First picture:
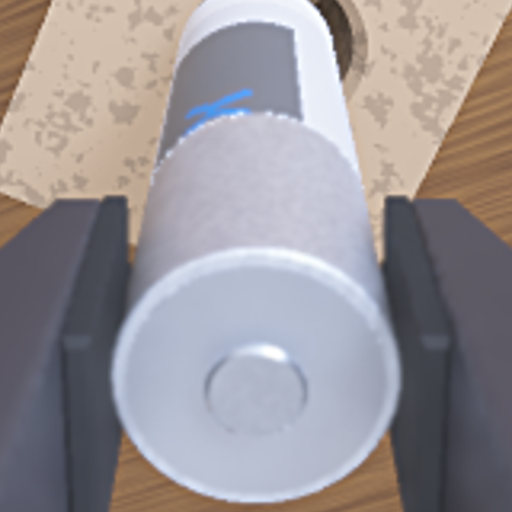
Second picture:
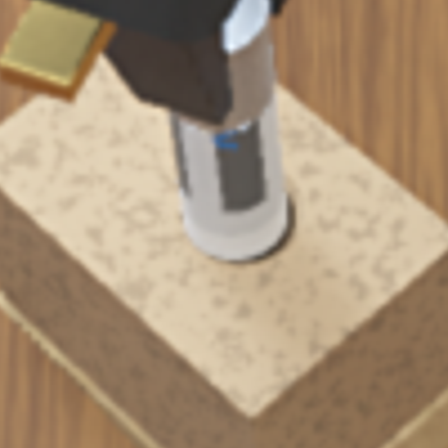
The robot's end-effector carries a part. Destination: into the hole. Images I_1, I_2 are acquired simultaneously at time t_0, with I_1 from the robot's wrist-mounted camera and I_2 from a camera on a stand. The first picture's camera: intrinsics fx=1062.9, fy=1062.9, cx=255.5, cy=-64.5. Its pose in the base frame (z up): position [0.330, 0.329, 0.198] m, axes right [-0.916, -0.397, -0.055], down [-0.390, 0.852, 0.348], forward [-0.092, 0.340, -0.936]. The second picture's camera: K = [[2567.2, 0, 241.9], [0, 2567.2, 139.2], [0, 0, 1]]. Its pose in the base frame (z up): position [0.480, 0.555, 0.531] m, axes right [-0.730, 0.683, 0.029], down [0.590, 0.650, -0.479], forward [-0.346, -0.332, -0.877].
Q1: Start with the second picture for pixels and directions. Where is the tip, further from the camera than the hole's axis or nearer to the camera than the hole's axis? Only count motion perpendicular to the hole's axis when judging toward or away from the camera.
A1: Nearer

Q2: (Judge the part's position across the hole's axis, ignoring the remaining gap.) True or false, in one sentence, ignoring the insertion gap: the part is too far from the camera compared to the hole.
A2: False, it is not too far from the camera.

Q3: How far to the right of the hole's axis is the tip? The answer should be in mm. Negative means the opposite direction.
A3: -1.7

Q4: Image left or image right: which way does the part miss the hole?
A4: Image left

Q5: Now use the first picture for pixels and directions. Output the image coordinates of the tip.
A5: (255, 55)

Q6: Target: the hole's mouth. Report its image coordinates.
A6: (277, 50)

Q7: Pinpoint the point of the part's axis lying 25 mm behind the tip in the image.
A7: (255, 130)

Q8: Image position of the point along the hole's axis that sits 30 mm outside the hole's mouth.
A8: (282, 140)

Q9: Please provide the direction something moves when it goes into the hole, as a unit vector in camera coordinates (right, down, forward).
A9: [0.00, -0.23, 0.97]

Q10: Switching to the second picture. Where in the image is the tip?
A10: (235, 216)

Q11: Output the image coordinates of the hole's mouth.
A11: (243, 212)

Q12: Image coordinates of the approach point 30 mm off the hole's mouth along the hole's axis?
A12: (233, 129)

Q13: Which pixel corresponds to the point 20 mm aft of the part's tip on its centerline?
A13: (228, 161)

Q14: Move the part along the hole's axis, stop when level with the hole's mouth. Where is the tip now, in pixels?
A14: (236, 223)

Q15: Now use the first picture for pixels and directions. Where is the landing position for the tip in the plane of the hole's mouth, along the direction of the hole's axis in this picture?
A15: (255, 48)
